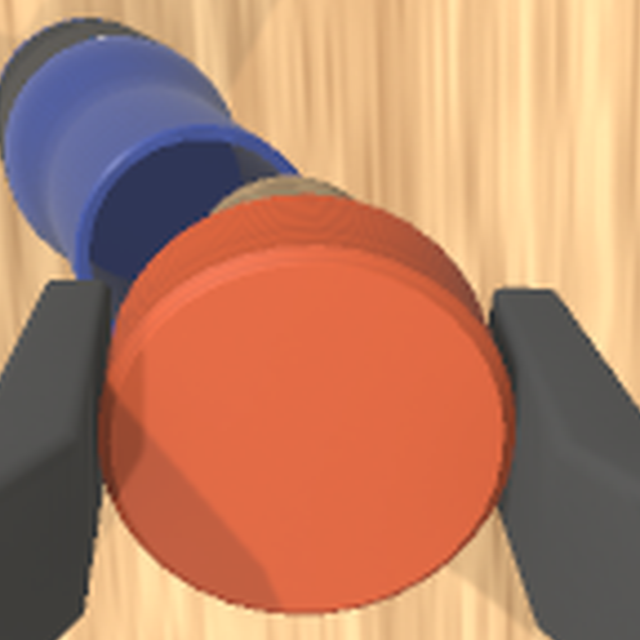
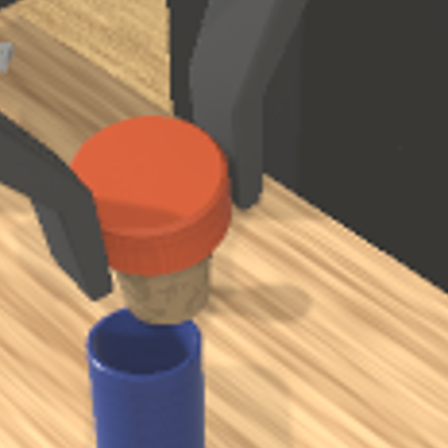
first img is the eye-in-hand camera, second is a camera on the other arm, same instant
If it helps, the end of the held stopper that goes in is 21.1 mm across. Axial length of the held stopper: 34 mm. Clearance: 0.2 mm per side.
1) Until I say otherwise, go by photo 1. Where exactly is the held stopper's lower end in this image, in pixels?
(288, 269)
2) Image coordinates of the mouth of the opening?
(200, 251)
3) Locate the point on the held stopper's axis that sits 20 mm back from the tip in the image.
(297, 362)
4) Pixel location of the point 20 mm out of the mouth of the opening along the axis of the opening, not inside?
(242, 301)
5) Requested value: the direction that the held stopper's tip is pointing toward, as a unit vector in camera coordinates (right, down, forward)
[0.02, -0.43, 0.90]
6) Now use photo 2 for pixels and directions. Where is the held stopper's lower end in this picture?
(167, 290)
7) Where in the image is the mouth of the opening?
(144, 340)
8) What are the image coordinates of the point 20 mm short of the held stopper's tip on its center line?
(155, 224)
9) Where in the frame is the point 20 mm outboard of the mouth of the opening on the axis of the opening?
(139, 261)
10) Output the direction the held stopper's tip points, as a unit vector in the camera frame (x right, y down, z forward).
[0.03, 0.49, 0.87]
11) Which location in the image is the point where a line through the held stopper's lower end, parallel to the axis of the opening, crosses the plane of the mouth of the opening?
(169, 328)
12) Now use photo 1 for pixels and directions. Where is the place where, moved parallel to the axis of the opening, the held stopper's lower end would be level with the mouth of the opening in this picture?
(265, 247)
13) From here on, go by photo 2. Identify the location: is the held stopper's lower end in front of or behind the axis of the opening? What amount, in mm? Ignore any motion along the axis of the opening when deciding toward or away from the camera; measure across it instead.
3.5 mm behind
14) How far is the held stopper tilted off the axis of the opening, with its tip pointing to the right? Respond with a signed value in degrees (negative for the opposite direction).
4.5
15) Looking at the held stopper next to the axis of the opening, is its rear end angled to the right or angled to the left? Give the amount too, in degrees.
4.5° left
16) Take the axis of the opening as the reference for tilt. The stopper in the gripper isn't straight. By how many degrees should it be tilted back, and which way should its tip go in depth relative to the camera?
13.1°, tip toward the camera
